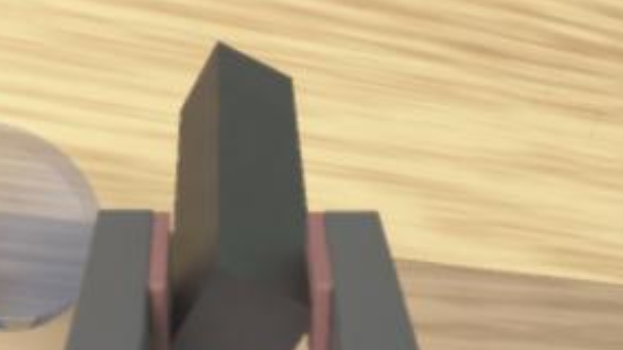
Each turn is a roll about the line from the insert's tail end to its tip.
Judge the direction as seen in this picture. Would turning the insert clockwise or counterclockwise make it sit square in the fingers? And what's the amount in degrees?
counterclockwise, 27°
